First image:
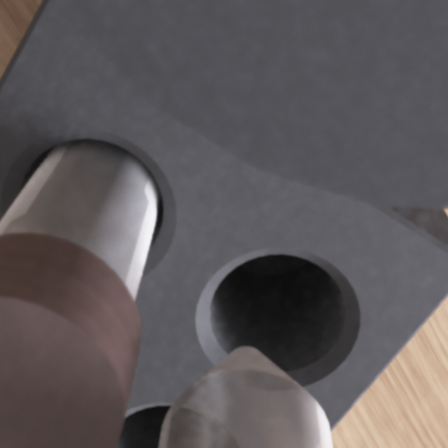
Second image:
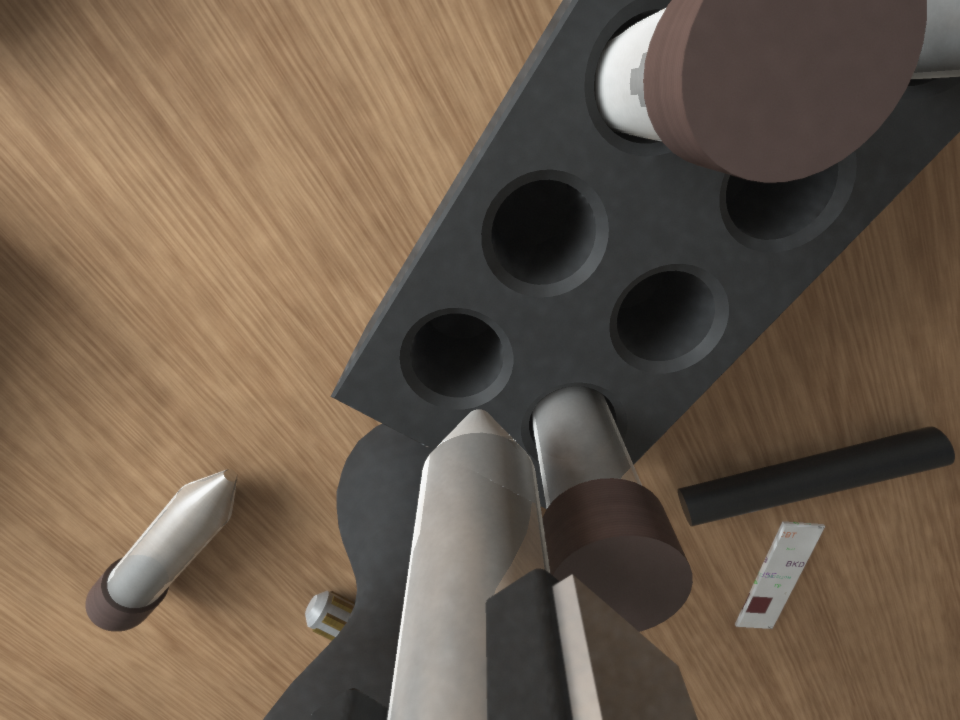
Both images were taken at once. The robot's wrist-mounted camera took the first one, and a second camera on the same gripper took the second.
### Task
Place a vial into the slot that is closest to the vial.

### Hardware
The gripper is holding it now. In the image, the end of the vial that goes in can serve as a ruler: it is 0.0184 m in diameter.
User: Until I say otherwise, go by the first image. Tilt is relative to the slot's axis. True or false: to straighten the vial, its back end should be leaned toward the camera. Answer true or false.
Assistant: false
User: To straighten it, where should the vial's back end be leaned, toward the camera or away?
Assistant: It should be leaned away from the camera.
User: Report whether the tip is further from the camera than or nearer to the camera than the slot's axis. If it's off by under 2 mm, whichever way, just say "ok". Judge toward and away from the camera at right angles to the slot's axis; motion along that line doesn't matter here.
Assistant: Nearer
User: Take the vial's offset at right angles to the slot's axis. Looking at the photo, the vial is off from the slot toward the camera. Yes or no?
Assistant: Yes
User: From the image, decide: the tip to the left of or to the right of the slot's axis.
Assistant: Left
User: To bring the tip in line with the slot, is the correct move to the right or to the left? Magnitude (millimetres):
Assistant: 5 mm right
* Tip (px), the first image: [245, 362]
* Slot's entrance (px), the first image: [278, 322]
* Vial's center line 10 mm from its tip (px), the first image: [245, 408]
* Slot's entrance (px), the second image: [456, 361]
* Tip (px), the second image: [478, 419]
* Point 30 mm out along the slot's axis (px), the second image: [449, 443]
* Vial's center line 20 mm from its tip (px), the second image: [478, 493]
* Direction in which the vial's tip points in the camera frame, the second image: [0.00, -0.48, 0.88]
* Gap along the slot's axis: 17 mm
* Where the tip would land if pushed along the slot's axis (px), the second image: [478, 377]
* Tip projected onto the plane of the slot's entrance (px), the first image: [245, 298]
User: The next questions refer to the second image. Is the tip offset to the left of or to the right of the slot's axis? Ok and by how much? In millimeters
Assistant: 5 mm right
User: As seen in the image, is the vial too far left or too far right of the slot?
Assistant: Too far right
